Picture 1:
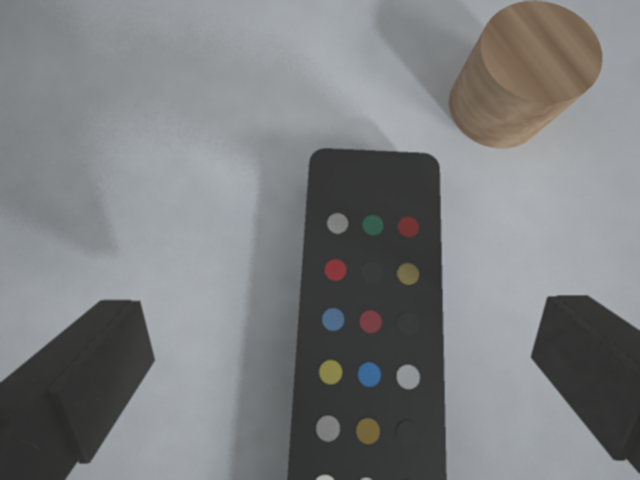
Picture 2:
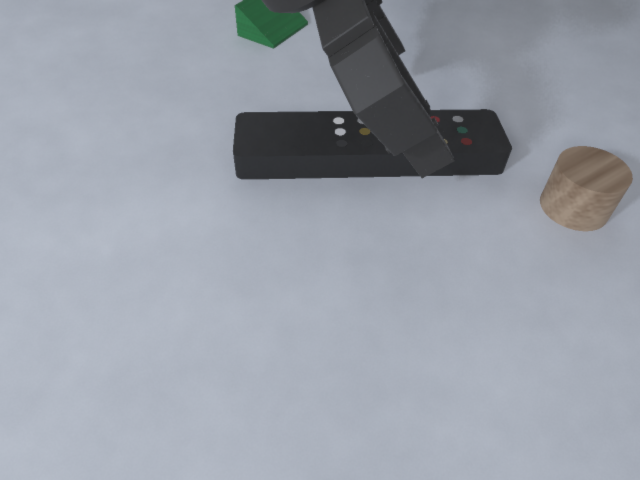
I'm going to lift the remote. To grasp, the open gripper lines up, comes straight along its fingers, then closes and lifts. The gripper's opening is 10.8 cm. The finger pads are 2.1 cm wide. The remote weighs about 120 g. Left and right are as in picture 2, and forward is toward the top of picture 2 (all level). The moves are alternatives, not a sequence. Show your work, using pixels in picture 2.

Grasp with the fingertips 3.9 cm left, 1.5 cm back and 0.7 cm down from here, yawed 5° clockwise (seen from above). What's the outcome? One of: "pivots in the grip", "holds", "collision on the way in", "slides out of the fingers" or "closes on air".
Open fingertips: (345, 78) and (356, 182)
Their height above the table: 2.6 cm
Way in: clear.
Between the pads: nothing. They close 0.2 cm short of it.
Answer: closes on air

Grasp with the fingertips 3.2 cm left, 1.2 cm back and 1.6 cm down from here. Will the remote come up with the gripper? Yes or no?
Open fingertips: (347, 87) and (376, 190)
Their height above the table: 1.8 cm
Way in: clear.
The fingers overlap it by 0.9 cm from their tips.
Width at the pads: 4.6 cm
Once gripped, the pads press on it about 5° from head-on.
Weight: about 120 g
Center of mass: (369, 143)
The pads can hold that.
Answer: Yes

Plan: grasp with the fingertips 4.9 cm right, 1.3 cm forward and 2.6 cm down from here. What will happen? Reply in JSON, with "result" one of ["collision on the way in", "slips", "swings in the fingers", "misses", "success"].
Open fingertips: (451, 83) and (500, 177)
Their height above the table: 0.8 cm
Way in: clear.
The fingers overlap it by 2.1 cm from their tips.
Width at the pads: 4.7 cm
Once gripped, the pads press on it head-on.
Weight: about 120 g
Center of mass: (369, 143)
The pads can hold that.
Answer: {"result": "success"}
